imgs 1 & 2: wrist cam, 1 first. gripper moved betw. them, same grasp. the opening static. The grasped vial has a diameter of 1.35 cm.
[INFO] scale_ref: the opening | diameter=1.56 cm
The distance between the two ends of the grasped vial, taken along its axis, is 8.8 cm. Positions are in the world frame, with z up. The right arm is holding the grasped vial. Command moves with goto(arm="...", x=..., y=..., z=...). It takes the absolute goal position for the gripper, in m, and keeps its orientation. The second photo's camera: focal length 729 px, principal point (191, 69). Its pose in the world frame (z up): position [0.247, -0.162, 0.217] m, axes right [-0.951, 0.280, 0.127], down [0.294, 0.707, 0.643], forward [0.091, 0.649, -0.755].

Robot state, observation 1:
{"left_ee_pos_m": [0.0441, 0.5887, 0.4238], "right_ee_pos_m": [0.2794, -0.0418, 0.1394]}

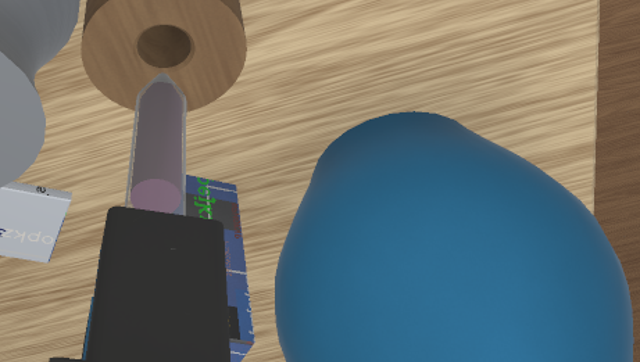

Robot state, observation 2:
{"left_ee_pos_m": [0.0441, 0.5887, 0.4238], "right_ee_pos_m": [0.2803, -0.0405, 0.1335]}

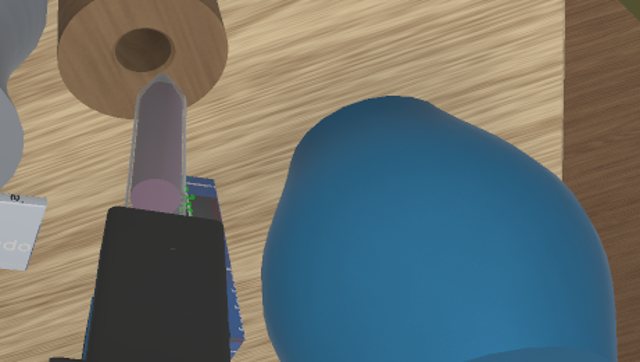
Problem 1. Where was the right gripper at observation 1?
[0.2794, -0.0418, 0.1394]
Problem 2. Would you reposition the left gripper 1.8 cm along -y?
goto(arm="left", x=0.0441, y=0.5707, z=0.4238)
